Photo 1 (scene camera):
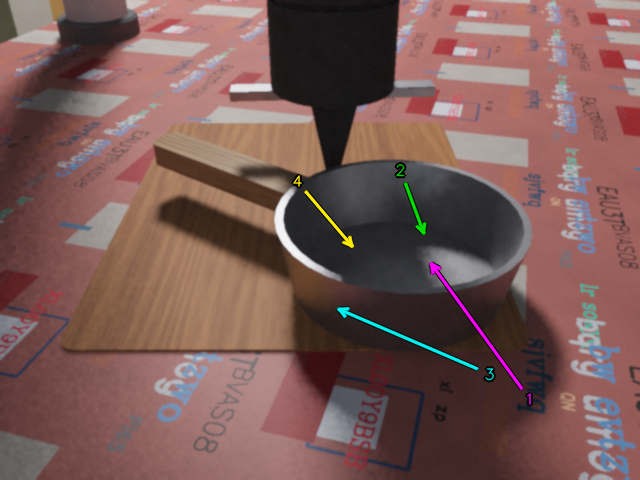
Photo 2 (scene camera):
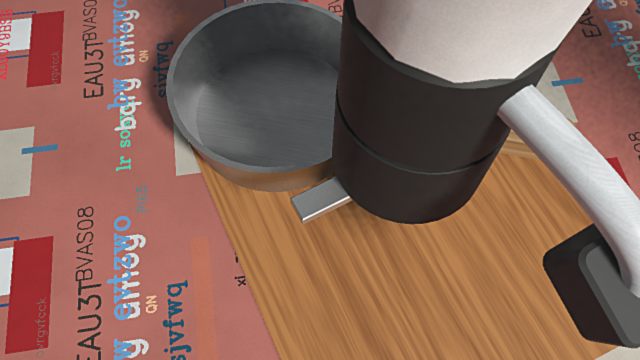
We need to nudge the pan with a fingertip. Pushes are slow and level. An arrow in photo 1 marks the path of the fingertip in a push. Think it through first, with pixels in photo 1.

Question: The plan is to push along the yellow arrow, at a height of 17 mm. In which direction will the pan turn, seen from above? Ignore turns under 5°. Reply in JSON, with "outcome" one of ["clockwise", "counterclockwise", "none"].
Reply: Center of mass: (380, 250)
Path: (306, 192) to (351, 245)
Looking along the push, its line passes 14 mm right of the center of mass.
Pushing on the right turns it counterclockwise.
Answer: {"outcome": "counterclockwise"}
